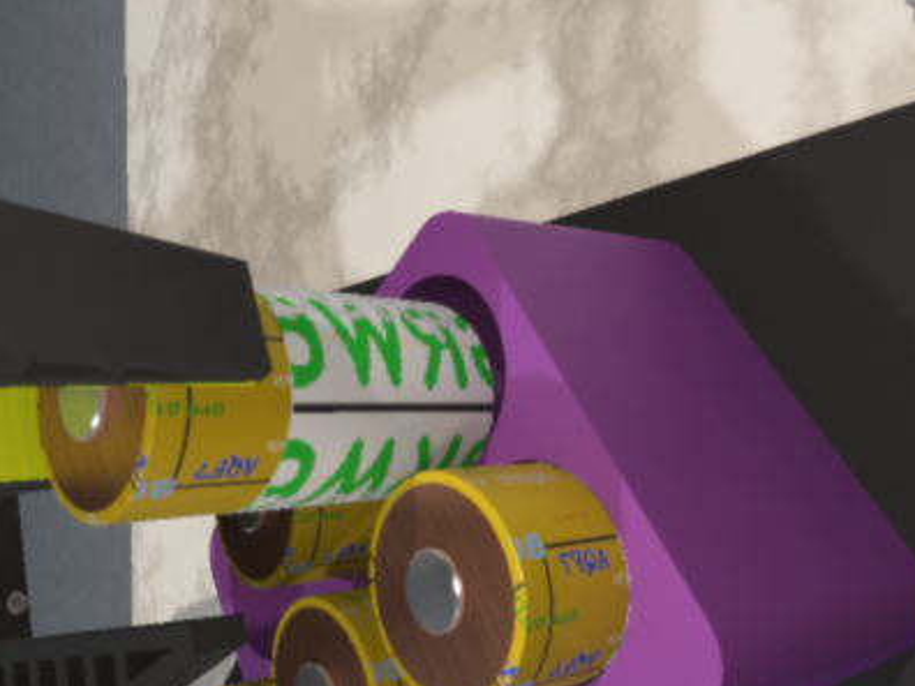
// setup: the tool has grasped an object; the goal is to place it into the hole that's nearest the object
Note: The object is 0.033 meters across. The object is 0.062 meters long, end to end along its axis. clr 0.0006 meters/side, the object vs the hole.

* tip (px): [420, 398]
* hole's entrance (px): [435, 373]
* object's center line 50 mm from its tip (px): [163, 396]
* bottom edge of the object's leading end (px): [419, 494]
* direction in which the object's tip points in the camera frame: [0.74, 0.02, 0.67]
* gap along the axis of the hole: 2.0 mm
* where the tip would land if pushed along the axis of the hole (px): [428, 398]
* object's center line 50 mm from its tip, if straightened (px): [143, 401]
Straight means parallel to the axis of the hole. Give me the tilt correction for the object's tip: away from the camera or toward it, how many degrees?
Toward the camera, 7°
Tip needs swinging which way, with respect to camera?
Toward the camera.
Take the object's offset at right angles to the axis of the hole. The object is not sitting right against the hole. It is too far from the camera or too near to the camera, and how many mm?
Too far from the camera, by 1.8 mm.
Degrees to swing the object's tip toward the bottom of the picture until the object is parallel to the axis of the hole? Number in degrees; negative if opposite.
-1
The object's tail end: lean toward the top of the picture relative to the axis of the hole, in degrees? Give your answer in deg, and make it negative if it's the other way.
1
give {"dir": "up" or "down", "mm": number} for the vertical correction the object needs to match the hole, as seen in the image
{"dir": "up", "mm": 4.2}
